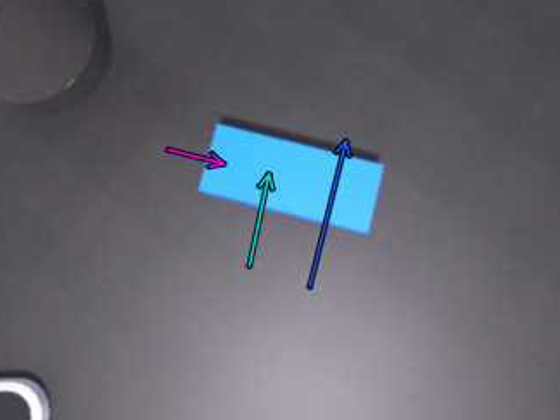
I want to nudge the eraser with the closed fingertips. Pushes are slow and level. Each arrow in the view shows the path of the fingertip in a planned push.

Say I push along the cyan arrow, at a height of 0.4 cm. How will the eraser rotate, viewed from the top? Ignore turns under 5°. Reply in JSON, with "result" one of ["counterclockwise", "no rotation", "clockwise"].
{"result": "clockwise"}
